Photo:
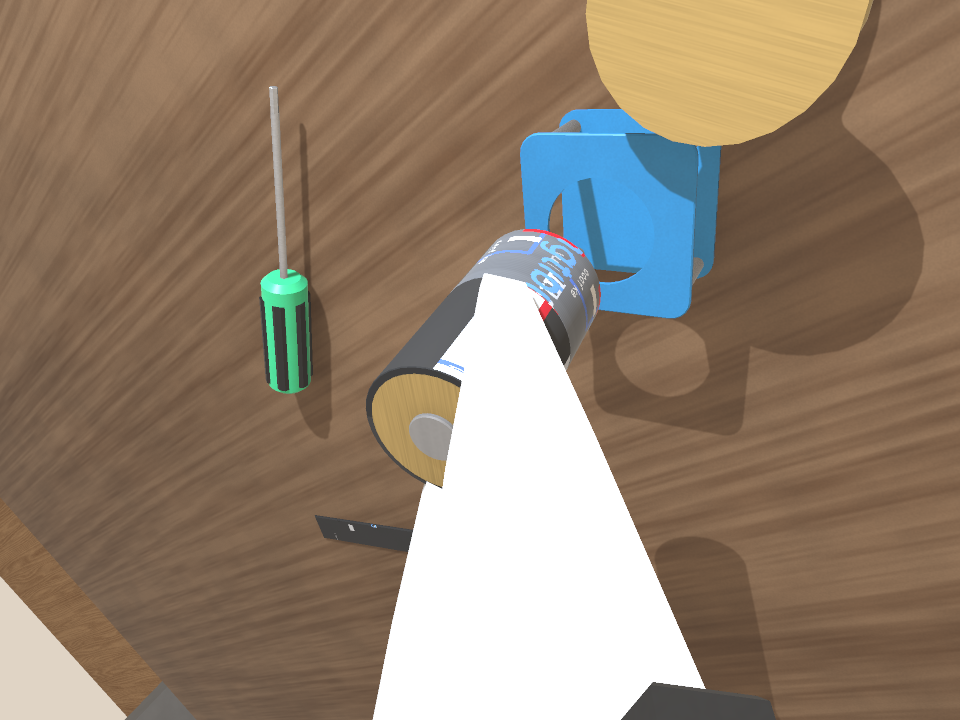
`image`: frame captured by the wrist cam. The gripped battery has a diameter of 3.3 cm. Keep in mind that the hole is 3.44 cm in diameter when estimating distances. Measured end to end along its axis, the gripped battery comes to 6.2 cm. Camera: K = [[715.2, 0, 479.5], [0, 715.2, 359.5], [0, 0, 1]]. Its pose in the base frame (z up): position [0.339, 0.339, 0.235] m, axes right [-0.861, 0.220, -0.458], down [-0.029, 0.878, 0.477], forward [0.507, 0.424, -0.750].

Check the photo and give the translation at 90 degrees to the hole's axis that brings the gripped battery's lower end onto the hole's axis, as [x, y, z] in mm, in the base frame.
[-0.5, 1.5, 0.0]
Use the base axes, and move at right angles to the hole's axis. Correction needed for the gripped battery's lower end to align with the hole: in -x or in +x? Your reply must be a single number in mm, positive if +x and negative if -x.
-0.5
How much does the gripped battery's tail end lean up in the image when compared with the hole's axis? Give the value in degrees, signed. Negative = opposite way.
-5
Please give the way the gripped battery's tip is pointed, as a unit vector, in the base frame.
[0.04, -0.10, -0.99]
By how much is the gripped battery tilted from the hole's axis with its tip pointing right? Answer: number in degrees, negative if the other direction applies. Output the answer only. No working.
-4
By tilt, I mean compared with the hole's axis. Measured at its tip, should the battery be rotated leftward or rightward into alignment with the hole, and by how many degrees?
Rightward, 4°
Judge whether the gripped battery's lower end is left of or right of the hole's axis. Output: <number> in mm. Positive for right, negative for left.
-0.9
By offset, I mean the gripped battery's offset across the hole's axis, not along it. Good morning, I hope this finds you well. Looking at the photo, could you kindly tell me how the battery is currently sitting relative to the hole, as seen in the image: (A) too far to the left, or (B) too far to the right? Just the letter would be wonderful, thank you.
A
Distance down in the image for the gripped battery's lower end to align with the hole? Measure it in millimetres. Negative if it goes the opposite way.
1.3
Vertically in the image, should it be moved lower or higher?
Lower
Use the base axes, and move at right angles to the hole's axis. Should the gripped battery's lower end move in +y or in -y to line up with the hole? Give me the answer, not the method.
+y
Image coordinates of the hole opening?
(599, 232)
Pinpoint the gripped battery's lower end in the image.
(539, 286)
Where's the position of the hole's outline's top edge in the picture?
(604, 178)
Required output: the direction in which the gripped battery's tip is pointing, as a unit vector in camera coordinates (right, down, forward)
[0.40, -0.56, 0.73]
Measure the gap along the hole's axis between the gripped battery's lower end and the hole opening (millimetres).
44.6 mm
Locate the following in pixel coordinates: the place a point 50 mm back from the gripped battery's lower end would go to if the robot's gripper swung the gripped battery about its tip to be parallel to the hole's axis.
(445, 382)
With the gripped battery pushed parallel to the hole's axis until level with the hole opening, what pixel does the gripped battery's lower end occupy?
(596, 228)
